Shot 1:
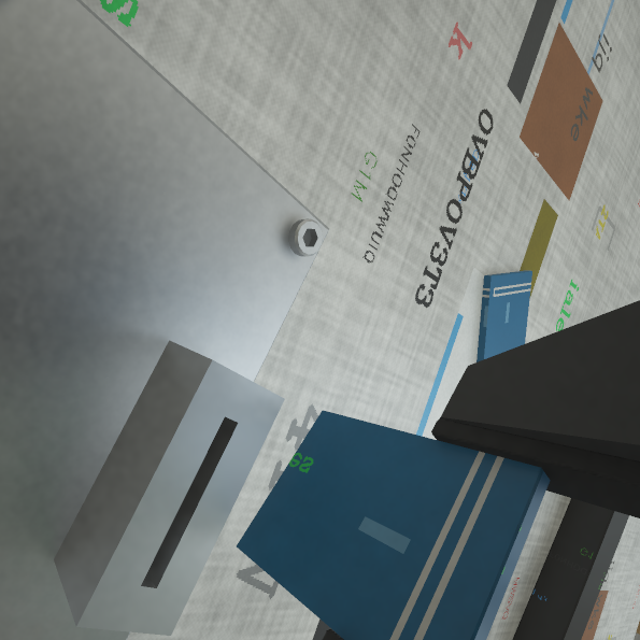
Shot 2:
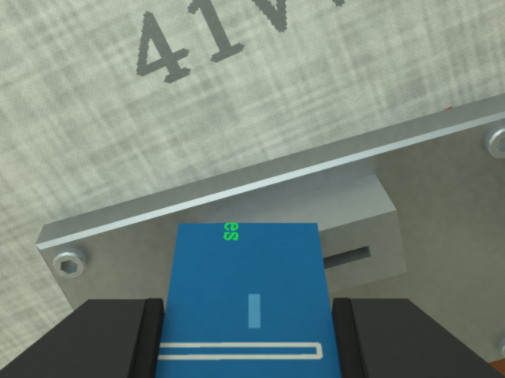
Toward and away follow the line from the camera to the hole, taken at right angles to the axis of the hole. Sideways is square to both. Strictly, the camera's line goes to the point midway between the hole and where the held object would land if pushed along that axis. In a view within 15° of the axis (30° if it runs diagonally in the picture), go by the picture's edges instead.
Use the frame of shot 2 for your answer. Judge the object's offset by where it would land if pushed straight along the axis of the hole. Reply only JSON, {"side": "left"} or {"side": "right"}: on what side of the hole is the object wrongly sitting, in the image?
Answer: {"side": "left"}
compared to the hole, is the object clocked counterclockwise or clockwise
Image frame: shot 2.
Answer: clockwise
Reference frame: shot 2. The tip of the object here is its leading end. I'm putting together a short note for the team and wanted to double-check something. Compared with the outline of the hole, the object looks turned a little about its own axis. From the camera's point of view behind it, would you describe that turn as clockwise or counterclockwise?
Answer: Clockwise
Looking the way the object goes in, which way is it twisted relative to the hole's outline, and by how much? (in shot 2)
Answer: Clockwise, 15°
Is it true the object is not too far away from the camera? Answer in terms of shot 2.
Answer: Yes
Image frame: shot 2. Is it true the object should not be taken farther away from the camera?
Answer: No
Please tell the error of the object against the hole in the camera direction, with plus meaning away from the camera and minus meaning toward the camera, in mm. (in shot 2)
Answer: -12.7 mm
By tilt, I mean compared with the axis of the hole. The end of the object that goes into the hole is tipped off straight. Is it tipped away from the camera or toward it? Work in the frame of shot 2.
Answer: toward
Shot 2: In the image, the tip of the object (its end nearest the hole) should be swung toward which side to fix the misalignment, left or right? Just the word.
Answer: left
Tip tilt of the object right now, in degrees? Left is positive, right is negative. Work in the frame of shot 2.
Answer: -6°
